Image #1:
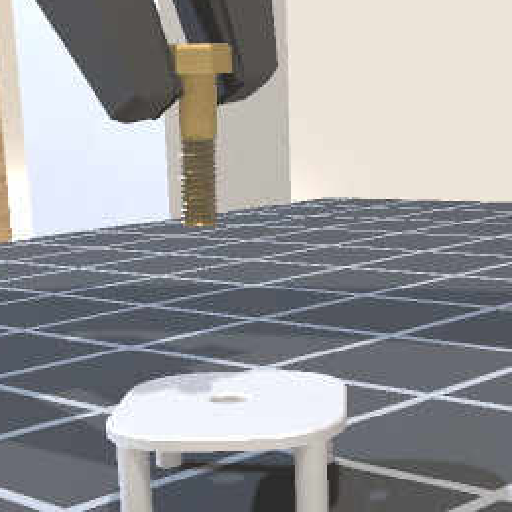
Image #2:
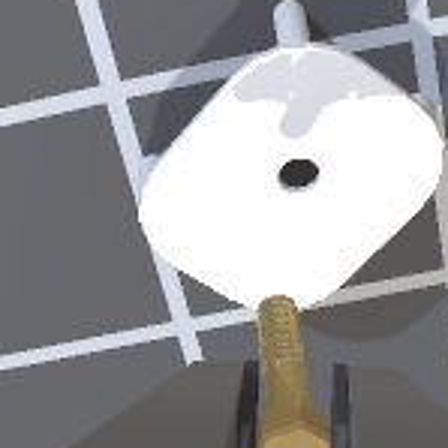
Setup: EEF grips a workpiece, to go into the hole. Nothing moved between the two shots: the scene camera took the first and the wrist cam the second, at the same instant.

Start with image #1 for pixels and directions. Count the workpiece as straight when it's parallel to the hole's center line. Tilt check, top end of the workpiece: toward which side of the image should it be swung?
Left
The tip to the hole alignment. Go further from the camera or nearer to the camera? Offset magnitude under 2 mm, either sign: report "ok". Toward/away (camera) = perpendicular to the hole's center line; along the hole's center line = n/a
further
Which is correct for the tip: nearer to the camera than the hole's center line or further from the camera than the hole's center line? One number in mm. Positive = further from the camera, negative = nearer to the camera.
-5.1
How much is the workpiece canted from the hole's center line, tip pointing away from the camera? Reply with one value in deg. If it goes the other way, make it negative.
3
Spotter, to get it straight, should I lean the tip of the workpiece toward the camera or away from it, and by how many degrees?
Toward the camera, 3°
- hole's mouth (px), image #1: (229, 397)
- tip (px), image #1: (199, 224)
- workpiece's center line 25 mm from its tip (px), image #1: (197, 62)
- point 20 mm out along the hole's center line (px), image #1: (224, 282)
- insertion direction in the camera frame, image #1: [0.05, 0.96, 0.29]
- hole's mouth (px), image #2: (299, 177)
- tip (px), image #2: (276, 308)
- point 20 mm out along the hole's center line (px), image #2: (311, 250)
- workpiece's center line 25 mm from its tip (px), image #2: (292, 438)
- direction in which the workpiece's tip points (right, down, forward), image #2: [-0.10, -0.69, 0.72]
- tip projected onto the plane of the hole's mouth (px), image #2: (262, 190)
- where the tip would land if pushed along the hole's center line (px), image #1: (208, 405)
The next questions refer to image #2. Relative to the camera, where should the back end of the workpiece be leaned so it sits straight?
Toward the camera
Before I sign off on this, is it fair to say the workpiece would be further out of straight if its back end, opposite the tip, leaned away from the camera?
Yes
